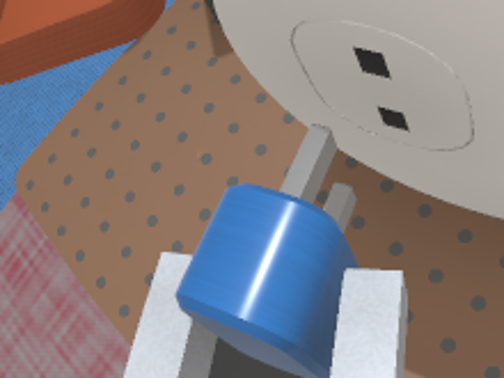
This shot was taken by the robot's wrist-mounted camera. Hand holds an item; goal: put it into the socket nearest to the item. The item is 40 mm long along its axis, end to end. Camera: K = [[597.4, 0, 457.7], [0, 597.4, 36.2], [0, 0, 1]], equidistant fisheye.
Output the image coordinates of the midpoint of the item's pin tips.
(336, 163)
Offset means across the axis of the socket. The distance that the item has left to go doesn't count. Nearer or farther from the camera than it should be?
farther
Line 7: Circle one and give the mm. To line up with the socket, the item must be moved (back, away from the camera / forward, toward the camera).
Forward, toward the camera, 5.5 mm
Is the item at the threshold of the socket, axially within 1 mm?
no
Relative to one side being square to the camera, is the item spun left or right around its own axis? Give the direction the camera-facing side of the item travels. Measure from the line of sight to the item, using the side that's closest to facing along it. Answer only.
left
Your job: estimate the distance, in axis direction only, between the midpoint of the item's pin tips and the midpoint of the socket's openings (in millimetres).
16.0
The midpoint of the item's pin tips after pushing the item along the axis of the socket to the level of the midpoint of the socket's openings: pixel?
(366, 97)
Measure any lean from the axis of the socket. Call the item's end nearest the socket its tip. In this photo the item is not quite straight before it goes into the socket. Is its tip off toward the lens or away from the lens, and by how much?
Away from the lens, 7.8°
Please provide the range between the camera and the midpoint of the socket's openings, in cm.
12.1 cm
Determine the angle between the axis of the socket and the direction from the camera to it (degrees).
65.1
